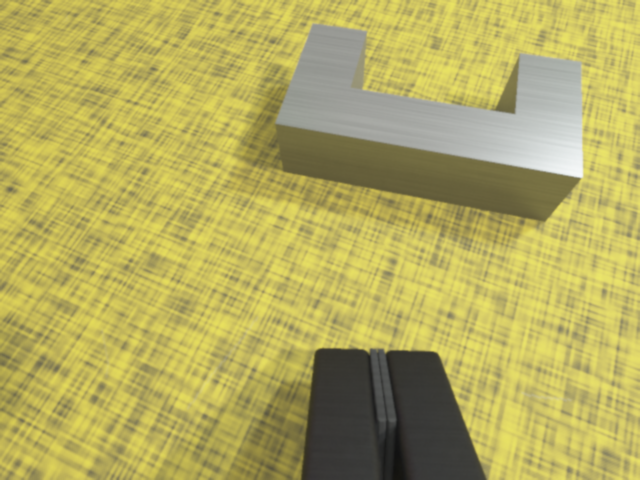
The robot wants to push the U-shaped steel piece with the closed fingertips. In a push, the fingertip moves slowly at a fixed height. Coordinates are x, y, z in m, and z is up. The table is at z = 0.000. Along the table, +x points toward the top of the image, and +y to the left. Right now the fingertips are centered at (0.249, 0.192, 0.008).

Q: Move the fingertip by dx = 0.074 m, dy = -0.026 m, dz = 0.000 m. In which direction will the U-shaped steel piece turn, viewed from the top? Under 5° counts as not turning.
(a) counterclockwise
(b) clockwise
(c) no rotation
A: a
